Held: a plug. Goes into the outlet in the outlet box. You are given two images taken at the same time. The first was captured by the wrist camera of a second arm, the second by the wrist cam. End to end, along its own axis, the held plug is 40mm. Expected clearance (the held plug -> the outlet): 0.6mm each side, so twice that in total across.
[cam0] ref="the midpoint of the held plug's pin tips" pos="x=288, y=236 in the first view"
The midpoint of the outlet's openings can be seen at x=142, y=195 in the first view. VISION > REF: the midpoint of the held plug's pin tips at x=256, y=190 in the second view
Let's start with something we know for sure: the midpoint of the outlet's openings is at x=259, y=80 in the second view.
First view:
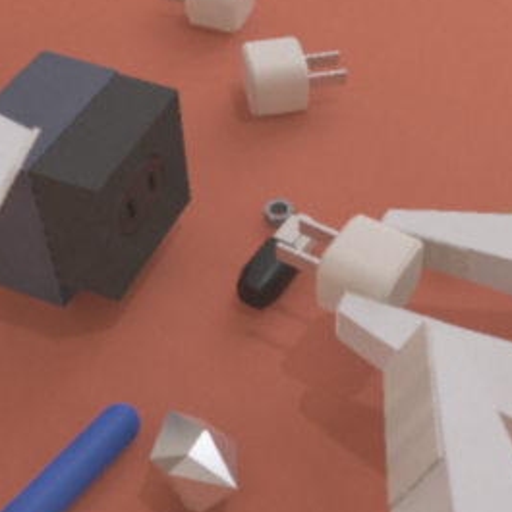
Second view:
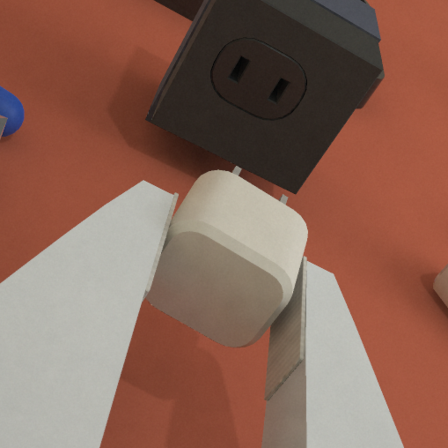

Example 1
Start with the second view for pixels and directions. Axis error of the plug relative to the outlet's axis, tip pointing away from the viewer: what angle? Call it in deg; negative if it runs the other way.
+3

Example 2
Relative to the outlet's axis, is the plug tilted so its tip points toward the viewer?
No

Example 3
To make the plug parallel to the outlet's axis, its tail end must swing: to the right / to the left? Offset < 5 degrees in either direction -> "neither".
Right

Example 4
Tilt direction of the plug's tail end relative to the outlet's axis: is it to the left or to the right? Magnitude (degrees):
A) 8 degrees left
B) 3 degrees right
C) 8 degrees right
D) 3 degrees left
A

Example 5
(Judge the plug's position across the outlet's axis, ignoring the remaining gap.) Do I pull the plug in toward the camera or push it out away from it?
Pull it in toward the camera, 6.3 mm.

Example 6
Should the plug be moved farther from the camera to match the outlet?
No

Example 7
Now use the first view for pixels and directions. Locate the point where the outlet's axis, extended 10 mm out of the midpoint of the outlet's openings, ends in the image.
x=171, y=204

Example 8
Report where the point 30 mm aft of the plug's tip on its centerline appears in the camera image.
x=374, y=275

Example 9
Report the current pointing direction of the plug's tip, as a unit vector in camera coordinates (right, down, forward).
[-0.87, -0.37, 0.31]

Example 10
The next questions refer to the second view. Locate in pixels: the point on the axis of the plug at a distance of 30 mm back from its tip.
x=225, y=261

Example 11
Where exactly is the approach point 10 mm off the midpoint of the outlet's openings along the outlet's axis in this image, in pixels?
x=256, y=96

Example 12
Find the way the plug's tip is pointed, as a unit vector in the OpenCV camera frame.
[0.12, -0.48, 0.87]

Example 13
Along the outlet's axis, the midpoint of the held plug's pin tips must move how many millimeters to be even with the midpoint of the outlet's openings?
46.7 mm

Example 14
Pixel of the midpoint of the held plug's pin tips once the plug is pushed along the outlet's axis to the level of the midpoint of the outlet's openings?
x=266, y=101

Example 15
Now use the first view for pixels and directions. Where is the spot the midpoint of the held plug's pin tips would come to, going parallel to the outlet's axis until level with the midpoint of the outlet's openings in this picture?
x=151, y=195
